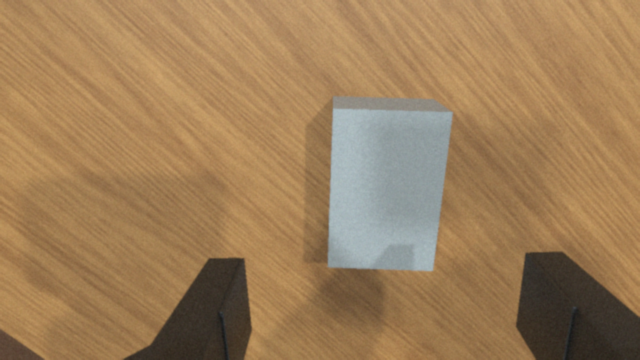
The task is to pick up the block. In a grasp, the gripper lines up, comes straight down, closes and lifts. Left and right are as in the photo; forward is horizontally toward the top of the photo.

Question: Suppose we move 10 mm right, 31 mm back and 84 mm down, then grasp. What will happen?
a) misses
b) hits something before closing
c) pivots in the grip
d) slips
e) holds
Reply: e
